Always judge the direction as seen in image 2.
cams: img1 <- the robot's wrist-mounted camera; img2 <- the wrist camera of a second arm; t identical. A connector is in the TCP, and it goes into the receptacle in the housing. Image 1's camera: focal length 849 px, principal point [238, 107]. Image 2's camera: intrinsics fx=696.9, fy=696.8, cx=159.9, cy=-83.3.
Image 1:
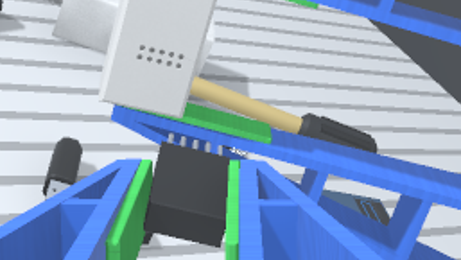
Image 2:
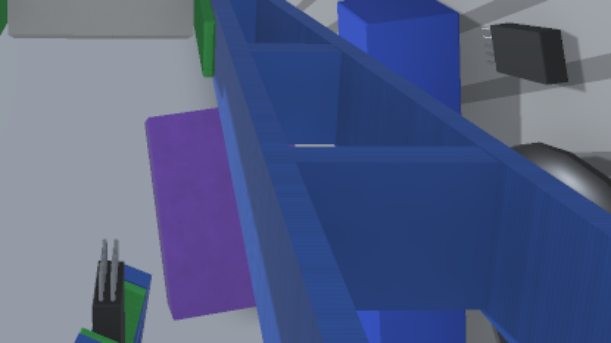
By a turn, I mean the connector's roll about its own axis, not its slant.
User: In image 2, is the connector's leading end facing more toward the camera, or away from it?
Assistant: Toward
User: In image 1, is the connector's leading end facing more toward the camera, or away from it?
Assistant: Away
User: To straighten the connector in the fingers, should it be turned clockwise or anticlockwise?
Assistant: Clockwise
